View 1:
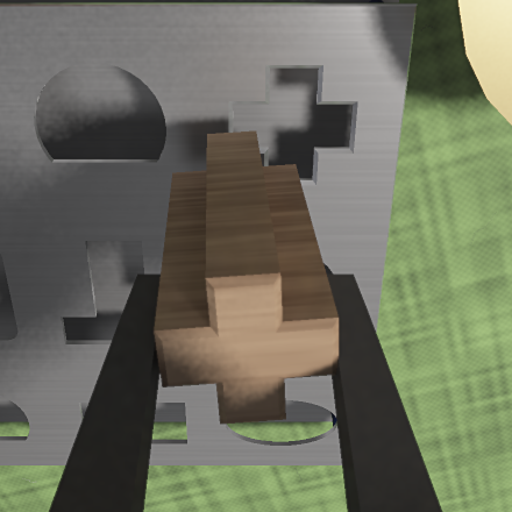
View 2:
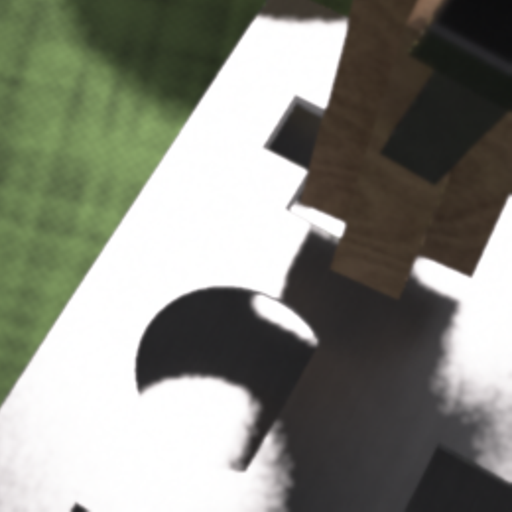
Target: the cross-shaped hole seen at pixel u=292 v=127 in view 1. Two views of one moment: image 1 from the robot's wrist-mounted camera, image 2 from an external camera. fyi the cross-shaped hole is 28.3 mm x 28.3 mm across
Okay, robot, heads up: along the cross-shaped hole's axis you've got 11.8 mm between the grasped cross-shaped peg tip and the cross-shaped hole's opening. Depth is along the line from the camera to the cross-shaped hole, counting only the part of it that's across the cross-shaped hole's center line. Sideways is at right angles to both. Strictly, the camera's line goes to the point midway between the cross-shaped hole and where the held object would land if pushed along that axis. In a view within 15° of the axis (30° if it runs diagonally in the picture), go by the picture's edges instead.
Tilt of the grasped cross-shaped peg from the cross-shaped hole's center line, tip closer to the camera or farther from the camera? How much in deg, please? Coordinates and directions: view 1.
3° farther
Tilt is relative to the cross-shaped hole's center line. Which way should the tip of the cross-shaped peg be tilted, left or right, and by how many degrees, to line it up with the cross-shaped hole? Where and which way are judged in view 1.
Right, 3 degrees
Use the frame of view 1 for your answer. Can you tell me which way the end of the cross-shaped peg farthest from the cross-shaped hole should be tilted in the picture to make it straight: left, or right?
Left
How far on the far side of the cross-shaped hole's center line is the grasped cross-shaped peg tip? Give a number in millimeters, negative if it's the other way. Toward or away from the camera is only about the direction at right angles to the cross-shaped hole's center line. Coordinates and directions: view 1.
9.4
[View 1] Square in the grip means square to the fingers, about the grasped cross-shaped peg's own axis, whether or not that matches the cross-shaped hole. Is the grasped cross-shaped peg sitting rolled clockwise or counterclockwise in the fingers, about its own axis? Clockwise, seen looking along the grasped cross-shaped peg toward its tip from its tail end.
Counterclockwise
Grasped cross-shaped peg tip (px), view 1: (235, 188)
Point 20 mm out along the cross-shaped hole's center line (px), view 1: (297, 162)
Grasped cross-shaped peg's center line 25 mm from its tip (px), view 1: (239, 238)
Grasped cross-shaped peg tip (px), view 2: (395, 218)
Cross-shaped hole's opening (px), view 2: (358, 161)
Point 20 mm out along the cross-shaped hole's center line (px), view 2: (382, 100)
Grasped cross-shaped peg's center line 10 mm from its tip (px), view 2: (407, 185)
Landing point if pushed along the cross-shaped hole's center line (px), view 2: (380, 251)
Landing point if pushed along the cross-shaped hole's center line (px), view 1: (236, 167)
